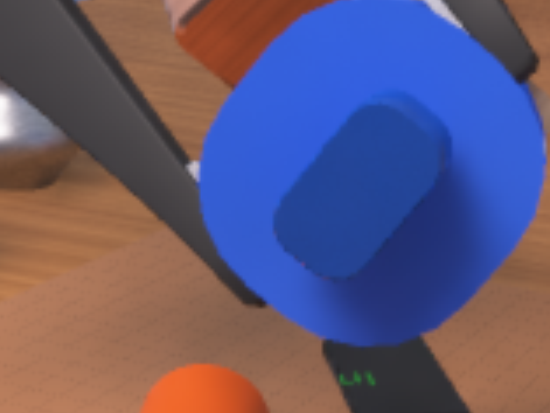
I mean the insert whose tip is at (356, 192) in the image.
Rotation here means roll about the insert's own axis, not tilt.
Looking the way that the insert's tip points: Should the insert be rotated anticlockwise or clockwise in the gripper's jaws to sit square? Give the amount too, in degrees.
Anticlockwise, 9°
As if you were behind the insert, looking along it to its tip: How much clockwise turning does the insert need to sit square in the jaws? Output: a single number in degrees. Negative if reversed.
-9
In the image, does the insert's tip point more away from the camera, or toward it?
Toward
